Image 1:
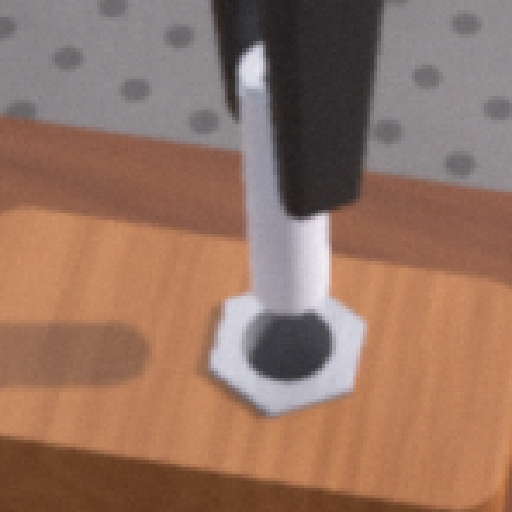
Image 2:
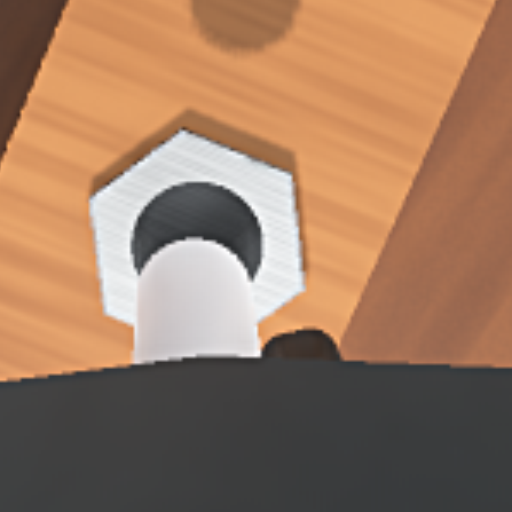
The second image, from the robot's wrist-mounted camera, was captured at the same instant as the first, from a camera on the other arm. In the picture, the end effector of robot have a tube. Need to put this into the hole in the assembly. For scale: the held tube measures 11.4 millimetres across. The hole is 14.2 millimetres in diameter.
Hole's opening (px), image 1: (287, 343)
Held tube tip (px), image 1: (289, 282)
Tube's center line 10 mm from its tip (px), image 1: (288, 244)
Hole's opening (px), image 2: (197, 246)
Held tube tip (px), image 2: (194, 294)
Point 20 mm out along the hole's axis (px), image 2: (200, 298)
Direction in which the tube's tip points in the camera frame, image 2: [0.00, -0.18, 0.98]
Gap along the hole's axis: 17.1 mm
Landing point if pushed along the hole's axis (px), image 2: (192, 250)
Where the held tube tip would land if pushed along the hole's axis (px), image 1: (291, 345)

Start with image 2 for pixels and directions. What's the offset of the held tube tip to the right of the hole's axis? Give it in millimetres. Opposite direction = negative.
-0.6

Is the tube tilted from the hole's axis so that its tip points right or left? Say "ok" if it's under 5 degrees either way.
ok

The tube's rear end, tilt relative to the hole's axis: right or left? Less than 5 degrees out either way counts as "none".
none

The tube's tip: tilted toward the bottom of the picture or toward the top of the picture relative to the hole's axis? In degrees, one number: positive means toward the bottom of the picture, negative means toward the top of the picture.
0

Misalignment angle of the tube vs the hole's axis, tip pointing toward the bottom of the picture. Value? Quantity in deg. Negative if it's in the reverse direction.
0

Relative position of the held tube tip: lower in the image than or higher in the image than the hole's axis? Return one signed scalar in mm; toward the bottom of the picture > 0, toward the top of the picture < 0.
0.5

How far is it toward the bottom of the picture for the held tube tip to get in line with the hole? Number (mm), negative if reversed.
-0.5
